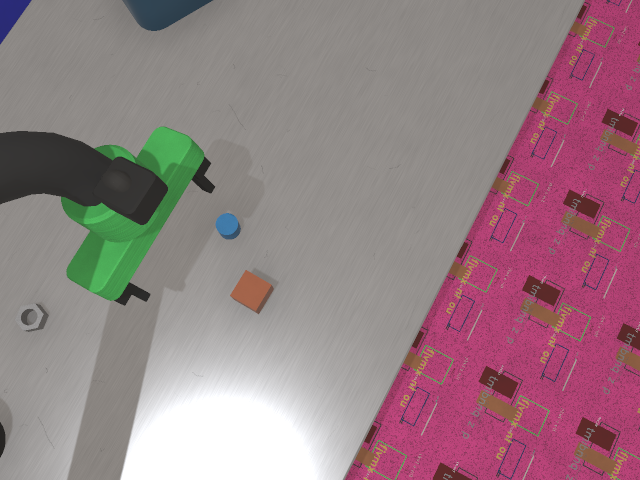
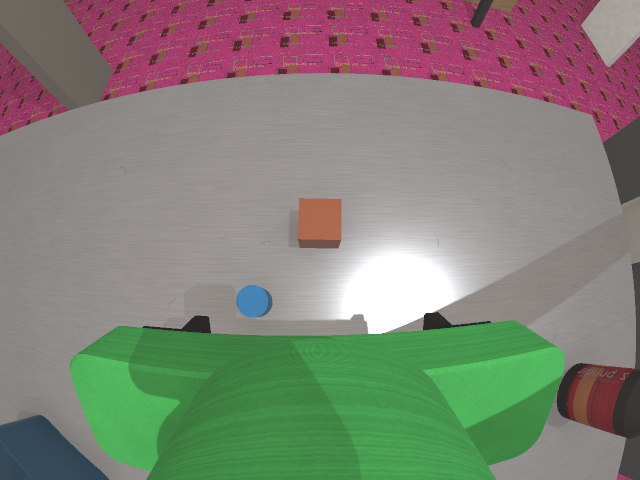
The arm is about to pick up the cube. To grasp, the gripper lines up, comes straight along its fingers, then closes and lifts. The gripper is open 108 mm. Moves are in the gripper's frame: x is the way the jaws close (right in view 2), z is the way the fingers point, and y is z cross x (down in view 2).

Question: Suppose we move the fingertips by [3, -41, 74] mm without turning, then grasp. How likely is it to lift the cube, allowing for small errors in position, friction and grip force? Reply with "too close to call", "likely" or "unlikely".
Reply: too close to call

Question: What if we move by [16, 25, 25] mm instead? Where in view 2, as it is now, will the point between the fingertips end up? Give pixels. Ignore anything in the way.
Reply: [343, 349]

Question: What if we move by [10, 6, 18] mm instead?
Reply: [335, 325]
